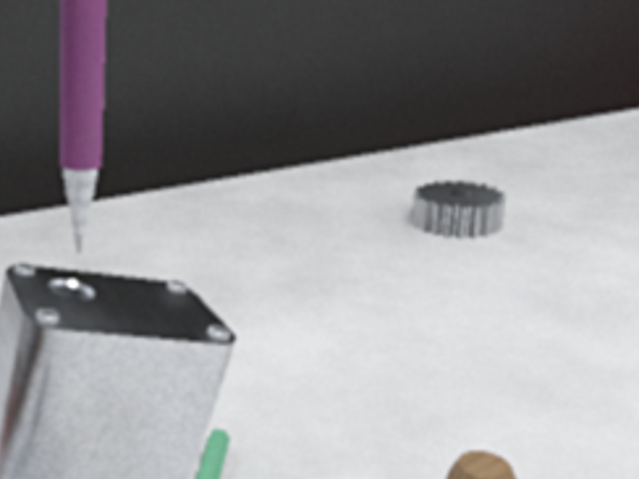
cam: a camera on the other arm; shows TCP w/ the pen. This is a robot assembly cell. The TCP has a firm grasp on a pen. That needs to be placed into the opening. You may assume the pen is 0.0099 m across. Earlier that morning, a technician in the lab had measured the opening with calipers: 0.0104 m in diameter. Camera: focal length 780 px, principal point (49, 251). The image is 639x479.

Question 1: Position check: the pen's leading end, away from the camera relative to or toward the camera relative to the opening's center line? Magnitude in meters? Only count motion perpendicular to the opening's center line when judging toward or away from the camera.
0.0000 m

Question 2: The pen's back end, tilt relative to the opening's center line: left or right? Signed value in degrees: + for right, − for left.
-11.1

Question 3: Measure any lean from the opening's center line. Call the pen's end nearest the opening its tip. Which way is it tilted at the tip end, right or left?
right

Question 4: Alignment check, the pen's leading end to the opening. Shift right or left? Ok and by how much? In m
Right, 0.0002 m

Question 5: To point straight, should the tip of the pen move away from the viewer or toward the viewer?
toward

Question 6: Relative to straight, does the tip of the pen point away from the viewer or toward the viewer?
away

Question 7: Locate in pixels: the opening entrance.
(71, 289)

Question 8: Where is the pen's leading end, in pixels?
(78, 252)

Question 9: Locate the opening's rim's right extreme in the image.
(90, 294)

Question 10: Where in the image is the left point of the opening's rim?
(51, 285)

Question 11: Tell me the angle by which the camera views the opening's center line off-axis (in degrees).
68.7°

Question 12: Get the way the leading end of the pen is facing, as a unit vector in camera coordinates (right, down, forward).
[0.00, 0.91, 0.42]

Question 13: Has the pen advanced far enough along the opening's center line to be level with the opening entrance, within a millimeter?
No

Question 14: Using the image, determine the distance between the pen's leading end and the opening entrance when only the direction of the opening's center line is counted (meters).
0.0102 m

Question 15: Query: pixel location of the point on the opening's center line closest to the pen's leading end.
(79, 252)

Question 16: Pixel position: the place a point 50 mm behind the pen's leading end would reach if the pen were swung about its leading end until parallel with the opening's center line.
(126, 53)

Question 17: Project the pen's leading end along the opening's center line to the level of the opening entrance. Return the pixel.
(70, 289)

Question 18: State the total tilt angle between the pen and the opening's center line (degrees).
13.1°
